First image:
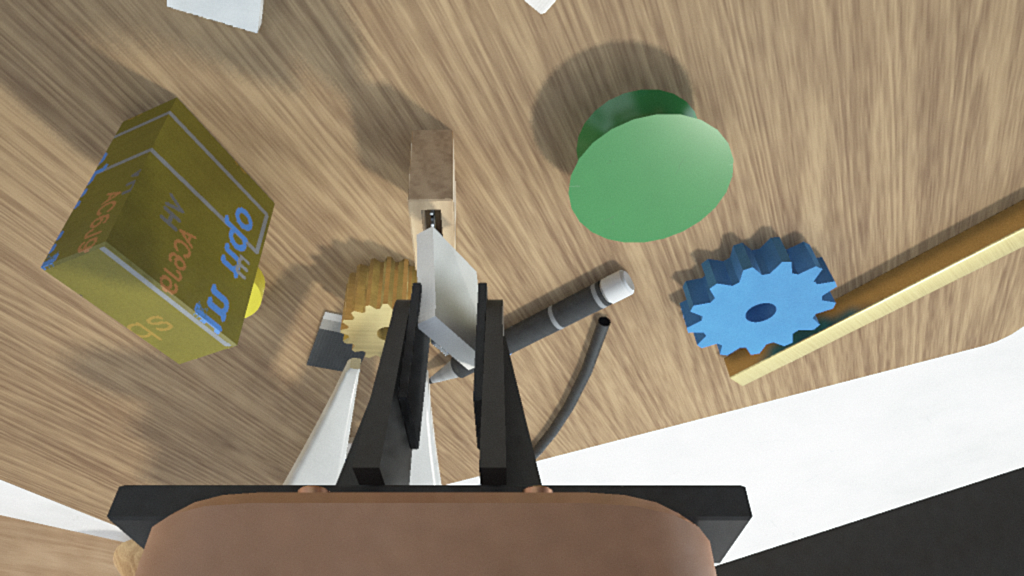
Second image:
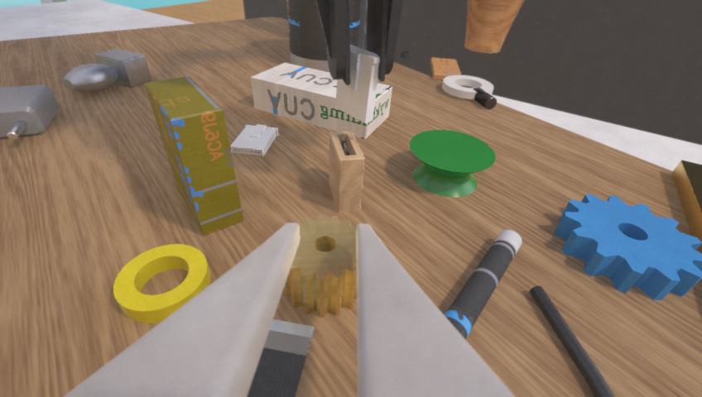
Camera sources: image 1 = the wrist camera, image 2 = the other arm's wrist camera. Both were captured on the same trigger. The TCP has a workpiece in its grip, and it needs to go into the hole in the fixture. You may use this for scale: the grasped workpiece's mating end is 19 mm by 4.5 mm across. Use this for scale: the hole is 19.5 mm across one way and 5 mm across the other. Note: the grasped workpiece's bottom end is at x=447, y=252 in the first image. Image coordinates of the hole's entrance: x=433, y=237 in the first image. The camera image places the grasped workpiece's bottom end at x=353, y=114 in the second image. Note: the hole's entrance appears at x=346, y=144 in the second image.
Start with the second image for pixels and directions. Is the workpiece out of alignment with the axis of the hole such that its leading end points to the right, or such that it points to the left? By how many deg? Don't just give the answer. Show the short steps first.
Leading end at x=353, y=114
20 mm back along its center line: x=358, y=68
If it were straight, that would be at x=355, y=68
The difference has a component of 2.2 px to the right
At about 2.45 px/mm, that's 2.2 / 2.45 = 0.9 mm
Its rear end leans asin(0.9 / 20) = 3° that way, so its leading end points to the left
Answer: Left, 3 deg
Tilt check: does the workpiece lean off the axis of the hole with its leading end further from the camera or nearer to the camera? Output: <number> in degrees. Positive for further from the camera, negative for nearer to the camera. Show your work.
Leading end at x=353, y=114
20 mm back along its center line: x=358, y=68
If it were straight, that would be at x=355, y=68
The difference has a component of 0.0 px further from the camera
At about 0.78 px/mm, that's 0.0 / 0.78 = 0.0 mm
Its rear end leans asin(0.0 / 20) = 0° that way
Answer: 0
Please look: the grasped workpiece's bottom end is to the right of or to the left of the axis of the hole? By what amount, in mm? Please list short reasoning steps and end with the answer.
Leading end at x=353, y=114, hole at x=346, y=144
Gap along the axis ≈ 11.3 mm
Pushed straight in, it lands at x=352, y=137
Its miss has a component of 5.4 px to the right
Scale that way ≈ 2.2 px/mm
Offset = 5.4 / 2.2 = 2.5 mm
Answer: Right, 2.5 mm
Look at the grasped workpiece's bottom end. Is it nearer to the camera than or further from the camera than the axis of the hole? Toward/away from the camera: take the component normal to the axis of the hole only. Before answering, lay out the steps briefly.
The second image: leading end at x=353, y=114, hole at x=346, y=144
The first image: leading end at x=447, y=252, hole at x=433, y=237
Let g be the gap along the axis, d the offset away from the second image's camera, and s the offset to the right in the second image
s ≈ 2.5 mm
In the second image it looks 13.1 mm out along the axis: 0.88 g + 0.48 d = 13.1
In the first image it looks 3.5 mm out along the axis: 0.7 g - 0.71 d + 0.11 s = 3.5
Solving: g = 11.3 mm, d = 6.6 mm
Answer: Further
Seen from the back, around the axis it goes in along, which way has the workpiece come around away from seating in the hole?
Counterclockwise
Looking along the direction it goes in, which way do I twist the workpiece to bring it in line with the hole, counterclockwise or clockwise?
Twist it 31° clockwise.
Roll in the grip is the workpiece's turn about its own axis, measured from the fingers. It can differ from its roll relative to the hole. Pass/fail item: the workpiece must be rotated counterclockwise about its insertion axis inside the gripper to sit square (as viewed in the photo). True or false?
False
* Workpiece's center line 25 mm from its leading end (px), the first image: x=452, y=336
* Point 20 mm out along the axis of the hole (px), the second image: x=348, y=101
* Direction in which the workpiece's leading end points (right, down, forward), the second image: [-0.09, 0.79, 0.61]
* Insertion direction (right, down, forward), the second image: [-0.05, 0.79, 0.61]
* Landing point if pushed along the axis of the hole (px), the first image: x=447, y=220
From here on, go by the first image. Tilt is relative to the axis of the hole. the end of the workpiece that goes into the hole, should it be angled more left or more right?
right
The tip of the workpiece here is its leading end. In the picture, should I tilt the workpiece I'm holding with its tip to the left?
No
